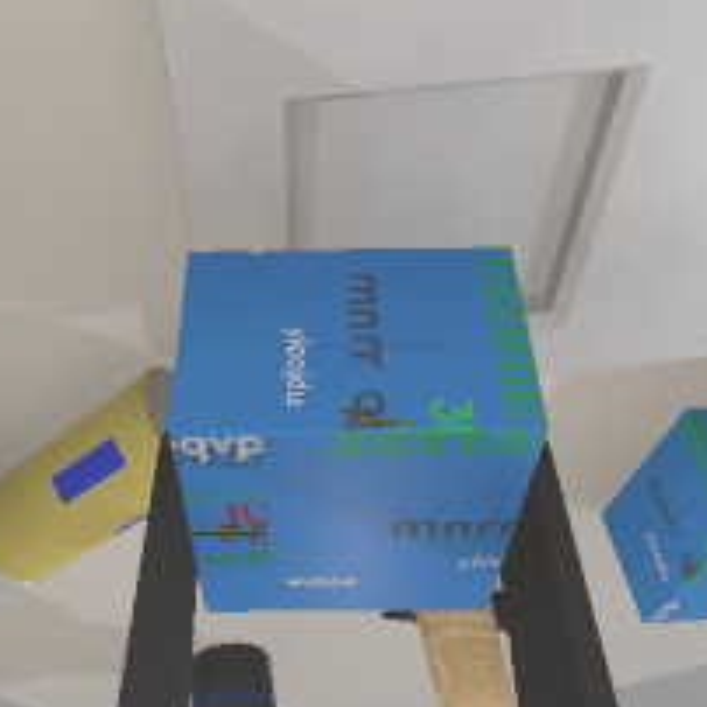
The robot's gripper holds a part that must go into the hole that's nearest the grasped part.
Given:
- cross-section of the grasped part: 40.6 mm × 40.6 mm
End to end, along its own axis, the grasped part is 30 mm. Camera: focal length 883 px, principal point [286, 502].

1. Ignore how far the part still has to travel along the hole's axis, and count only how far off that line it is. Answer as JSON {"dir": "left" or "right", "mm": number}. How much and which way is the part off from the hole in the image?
{"dir": "left", "mm": 18.8}
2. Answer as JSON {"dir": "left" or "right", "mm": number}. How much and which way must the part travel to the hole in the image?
{"dir": "right", "mm": 18.8}
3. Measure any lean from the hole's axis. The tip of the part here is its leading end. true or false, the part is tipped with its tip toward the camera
false
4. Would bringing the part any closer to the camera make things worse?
No
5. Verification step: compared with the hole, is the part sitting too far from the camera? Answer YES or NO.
YES
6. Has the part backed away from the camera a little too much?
Yes
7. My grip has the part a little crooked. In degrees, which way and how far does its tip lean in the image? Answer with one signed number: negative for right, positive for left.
-7°
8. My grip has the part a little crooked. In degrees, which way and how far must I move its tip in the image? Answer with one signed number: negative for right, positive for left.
7°
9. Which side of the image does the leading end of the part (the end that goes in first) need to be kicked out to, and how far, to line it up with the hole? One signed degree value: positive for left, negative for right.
7°
